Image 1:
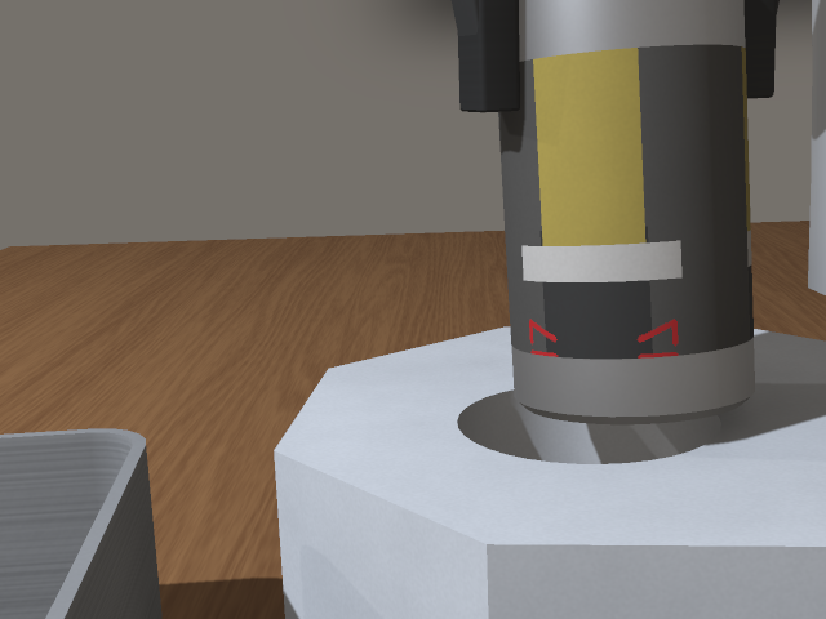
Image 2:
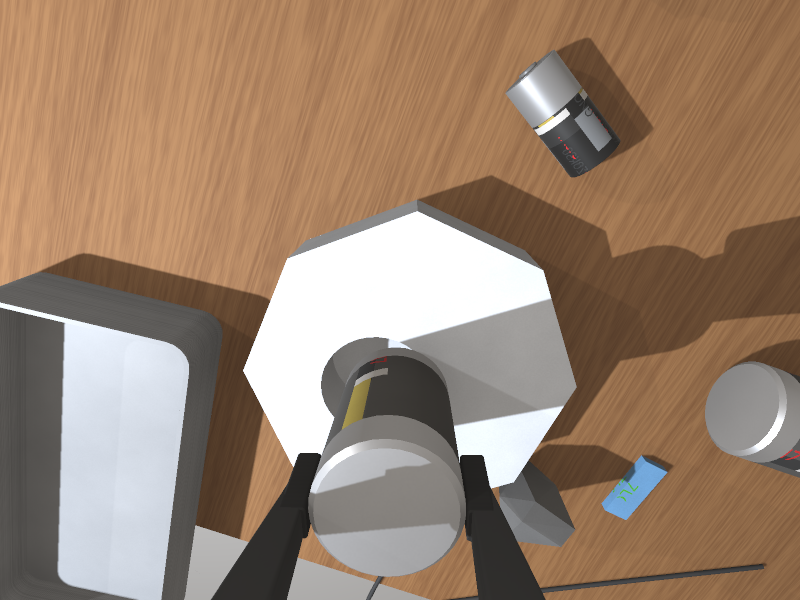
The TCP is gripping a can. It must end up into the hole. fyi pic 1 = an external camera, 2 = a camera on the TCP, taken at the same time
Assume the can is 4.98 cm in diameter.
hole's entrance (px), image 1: x=586, y=419
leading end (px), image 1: x=632, y=399
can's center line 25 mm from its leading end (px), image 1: x=627, y=282
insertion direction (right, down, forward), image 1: [0.04, 0.98, 0.21]
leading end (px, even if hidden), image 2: x=396, y=394
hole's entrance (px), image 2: x=376, y=388
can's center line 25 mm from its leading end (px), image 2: x=394, y=418
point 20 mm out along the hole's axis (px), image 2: x=372, y=410
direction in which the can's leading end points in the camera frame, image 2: [0.03, -0.24, 0.97]
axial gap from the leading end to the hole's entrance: 3.4 mm
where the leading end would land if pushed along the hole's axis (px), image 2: x=396, y=391
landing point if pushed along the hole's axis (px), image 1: x=632, y=414
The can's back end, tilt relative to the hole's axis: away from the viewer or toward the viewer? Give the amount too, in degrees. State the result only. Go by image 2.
5° toward
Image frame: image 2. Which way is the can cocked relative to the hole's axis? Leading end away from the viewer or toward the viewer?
away
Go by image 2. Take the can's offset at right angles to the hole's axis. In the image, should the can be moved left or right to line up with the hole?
Left
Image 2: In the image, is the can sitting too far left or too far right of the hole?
Right
